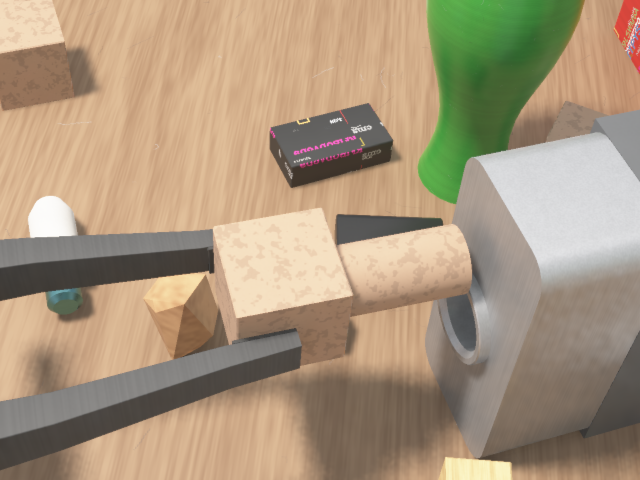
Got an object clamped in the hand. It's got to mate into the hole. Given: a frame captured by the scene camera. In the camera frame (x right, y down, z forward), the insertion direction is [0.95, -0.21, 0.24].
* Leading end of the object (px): (457, 259)
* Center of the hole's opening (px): (456, 315)
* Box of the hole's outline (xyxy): [441, 277, 473, 352]
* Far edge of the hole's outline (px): (443, 317)
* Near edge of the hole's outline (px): (470, 312)
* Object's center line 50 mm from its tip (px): (310, 287)
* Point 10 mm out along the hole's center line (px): (429, 321)
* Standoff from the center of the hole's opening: 1.7 mm
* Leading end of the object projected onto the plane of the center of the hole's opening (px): (462, 258)
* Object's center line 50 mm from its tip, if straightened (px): (312, 292)

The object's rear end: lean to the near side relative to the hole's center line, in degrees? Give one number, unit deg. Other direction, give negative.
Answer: -2

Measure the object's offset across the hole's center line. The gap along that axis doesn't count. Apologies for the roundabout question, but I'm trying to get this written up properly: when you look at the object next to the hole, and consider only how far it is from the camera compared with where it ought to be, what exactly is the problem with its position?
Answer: It's too close to the camera

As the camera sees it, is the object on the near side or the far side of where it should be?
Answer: the near side

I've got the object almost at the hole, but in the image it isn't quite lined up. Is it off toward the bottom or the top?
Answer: top

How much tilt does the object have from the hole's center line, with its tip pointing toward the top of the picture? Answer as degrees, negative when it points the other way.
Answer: -2

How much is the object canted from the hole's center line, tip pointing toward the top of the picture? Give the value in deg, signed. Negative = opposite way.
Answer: -2
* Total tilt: 3°
